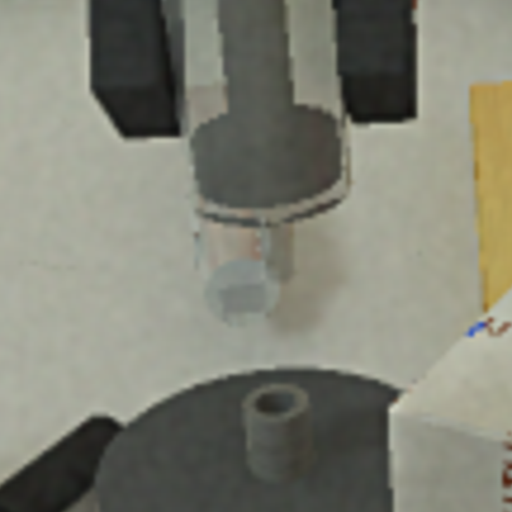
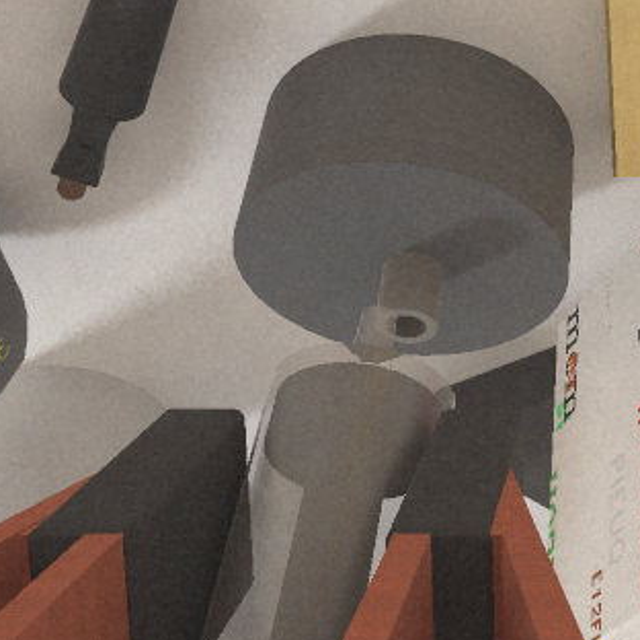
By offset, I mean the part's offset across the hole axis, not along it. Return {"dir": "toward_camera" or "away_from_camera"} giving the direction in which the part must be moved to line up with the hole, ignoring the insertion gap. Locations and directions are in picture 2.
{"dir": "away_from_camera"}

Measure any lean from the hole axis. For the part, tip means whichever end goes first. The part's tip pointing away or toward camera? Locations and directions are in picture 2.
away

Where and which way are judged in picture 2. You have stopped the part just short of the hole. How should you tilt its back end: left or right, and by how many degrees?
Right, 2°

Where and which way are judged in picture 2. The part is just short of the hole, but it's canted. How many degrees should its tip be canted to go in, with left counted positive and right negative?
+2°

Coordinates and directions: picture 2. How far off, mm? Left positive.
3.5 mm

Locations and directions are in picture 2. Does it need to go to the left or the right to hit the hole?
right
